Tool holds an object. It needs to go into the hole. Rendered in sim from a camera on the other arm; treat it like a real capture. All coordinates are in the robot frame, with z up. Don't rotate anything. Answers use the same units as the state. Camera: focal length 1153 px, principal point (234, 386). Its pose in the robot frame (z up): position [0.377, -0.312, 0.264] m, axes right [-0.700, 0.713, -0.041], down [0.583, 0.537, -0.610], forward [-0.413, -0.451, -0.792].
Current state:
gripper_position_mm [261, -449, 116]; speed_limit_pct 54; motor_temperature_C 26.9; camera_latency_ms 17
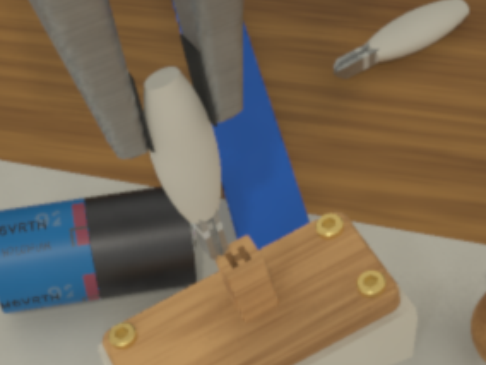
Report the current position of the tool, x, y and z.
[261, -449, 116]
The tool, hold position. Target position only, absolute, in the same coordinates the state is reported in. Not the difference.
[261, -449, 116]
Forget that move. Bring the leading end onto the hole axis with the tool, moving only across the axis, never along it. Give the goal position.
[257, -447, 117]
